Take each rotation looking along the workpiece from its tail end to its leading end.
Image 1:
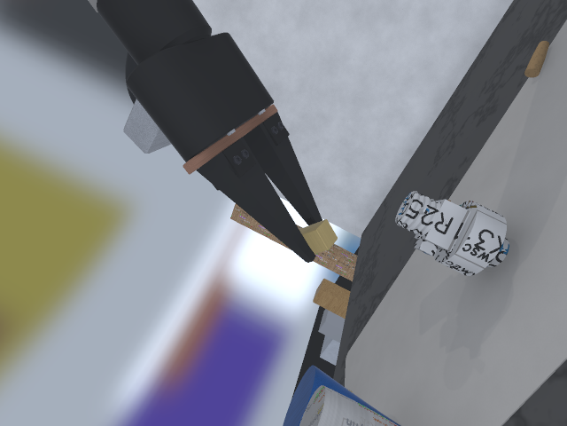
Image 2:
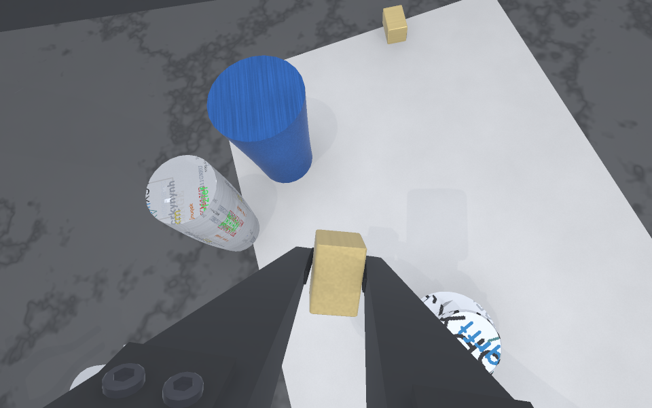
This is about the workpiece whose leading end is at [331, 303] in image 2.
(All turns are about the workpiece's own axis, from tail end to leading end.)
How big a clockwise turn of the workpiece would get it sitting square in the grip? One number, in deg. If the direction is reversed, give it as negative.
8
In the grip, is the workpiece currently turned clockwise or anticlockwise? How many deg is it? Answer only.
8° anticlockwise
